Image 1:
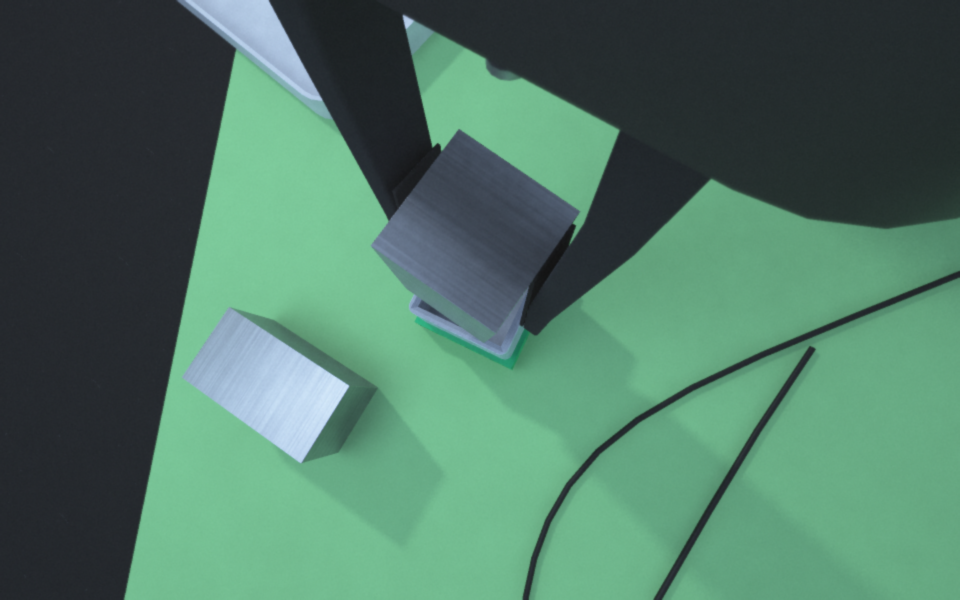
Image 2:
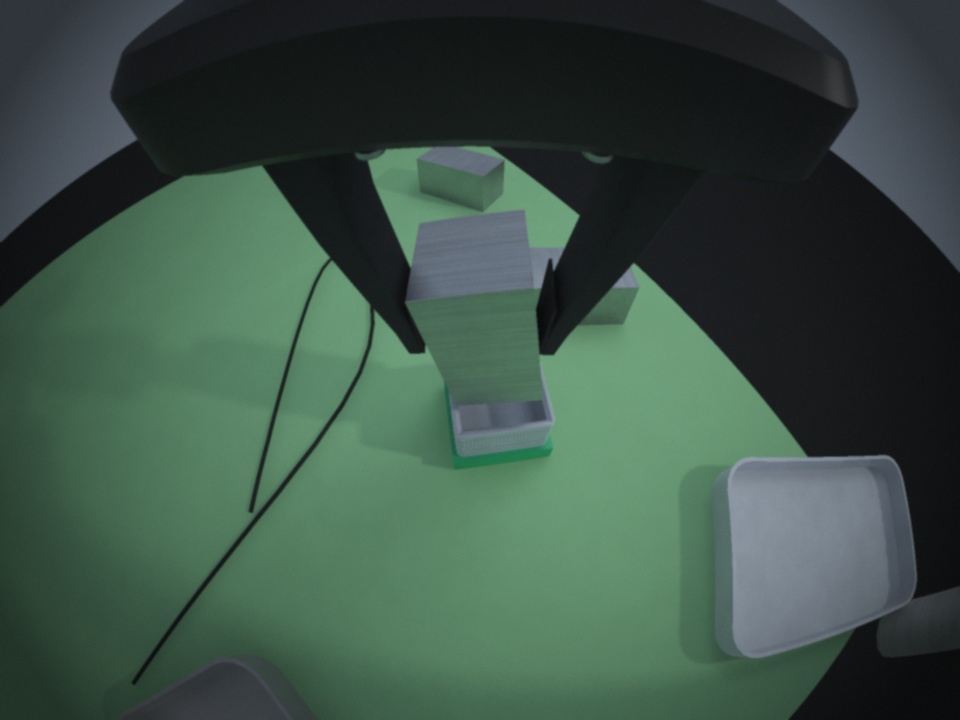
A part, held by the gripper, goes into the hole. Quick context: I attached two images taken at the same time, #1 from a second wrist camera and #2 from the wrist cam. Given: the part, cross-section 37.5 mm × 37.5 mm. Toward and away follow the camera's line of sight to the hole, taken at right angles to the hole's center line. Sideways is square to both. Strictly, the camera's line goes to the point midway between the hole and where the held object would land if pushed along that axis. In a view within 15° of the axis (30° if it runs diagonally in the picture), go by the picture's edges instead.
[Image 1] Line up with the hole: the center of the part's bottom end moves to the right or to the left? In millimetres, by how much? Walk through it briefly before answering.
Lower end at x=472, y=277, hole at x=478, y=283
Gap along the axis ≈ 16.1 mm
Pushed straight in, it lands at x=477, y=286
Its miss has a component of 2.8 px to the left
Scale that way ≈ 2.31 px/mm
Offset = 2.8 / 2.31 = 1.2 mm
Answer: right, 1.2 mm
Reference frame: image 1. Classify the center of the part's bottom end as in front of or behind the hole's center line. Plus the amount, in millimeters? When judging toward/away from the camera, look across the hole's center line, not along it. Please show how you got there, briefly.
Image 1: lower end at x=472, y=277, hole at x=478, y=283
Image 2: lower end at x=498, y=366, hole at x=497, y=386
Let g be the gap along the axis, d the offset away from image 1's camera, and s the offset to the right in image 1
s ≈ -1.2 mm
In image 1 it looks 3.3 mm out along the axis: 0.27 g + 0.96 d + 0.01 s = 3.3
In image 2 it looks 9.3 mm out along the axis: 0.5 g - 0.33 d - 0.8 s = 9.3
Solving: g = 16.0 mm, d = -1.0 mm
Answer: in front, 1.0 mm
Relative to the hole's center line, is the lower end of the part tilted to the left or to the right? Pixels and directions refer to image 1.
left
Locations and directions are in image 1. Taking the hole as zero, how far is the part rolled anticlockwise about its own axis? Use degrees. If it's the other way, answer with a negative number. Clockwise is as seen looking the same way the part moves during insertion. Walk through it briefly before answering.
Across its lower end, its midline runs from x=433, y=250 to x=510, y=304
Matched to the hole, that would run from x=430, y=256 to x=514, y=298
So it's rolled about 9° clockwise
Answer: -9
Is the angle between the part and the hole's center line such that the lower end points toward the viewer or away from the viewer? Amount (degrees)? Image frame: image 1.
away, 8°
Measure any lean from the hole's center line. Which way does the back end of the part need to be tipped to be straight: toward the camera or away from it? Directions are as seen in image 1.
The back end needs to be tipped away from the camera.
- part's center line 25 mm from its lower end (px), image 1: x=473, y=264
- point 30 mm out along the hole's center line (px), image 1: x=468, y=264
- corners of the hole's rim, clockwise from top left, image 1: x=458, y=225, x=541, y=260, x=500, y=345, x=416, y=305
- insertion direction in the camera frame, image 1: [0.12, 0.20, 0.97]
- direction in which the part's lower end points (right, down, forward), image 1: [-0.03, 0.13, 0.99]
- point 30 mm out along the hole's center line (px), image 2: x=500, y=351
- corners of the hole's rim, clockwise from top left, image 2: x=452, y=357, x=529, y=348, x=547, y=418, x=461, y=430
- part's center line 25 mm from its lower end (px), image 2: x=490, y=334
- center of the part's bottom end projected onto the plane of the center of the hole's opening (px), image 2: x=497, y=384
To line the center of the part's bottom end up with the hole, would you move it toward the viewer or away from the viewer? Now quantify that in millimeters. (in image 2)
toward, 1.5 mm
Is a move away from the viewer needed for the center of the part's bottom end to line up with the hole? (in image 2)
no
